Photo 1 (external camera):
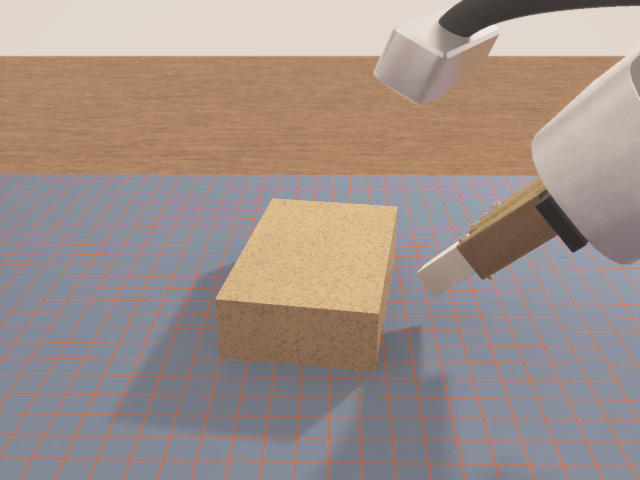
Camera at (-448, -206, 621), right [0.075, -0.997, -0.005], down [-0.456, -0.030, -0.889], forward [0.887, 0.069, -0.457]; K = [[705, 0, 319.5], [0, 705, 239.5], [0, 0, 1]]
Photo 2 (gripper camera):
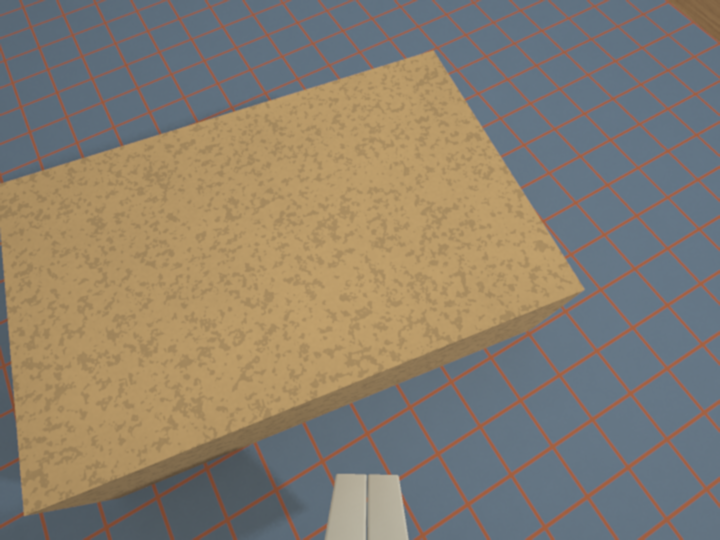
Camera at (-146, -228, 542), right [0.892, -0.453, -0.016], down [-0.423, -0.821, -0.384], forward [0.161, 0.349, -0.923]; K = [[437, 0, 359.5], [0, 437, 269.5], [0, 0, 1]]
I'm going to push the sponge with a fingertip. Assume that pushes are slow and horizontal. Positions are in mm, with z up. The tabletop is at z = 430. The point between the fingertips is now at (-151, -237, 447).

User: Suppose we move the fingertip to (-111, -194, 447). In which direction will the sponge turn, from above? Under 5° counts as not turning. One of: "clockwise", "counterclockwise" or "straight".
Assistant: counterclockwise

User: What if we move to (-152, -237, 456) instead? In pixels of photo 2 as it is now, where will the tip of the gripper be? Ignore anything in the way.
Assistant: (361, 512)
